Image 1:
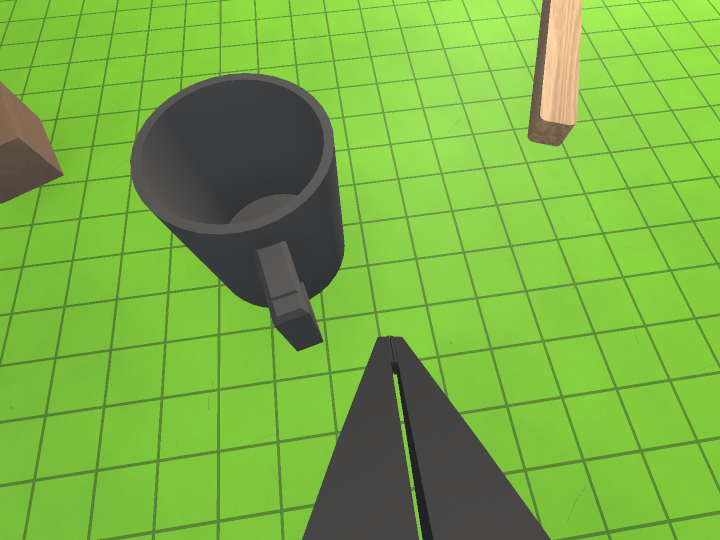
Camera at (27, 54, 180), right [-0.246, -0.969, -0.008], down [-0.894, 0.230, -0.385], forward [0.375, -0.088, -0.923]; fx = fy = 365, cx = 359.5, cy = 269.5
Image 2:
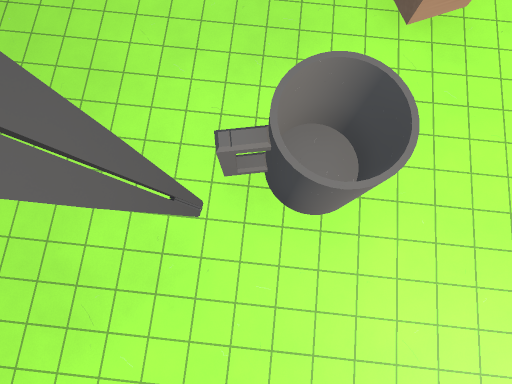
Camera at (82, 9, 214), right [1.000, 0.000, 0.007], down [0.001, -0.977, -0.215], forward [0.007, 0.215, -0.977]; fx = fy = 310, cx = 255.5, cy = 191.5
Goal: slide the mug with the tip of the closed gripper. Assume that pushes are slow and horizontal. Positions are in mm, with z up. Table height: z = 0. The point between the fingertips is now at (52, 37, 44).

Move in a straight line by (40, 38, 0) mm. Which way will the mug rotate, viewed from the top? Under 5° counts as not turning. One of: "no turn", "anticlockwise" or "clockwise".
clockwise
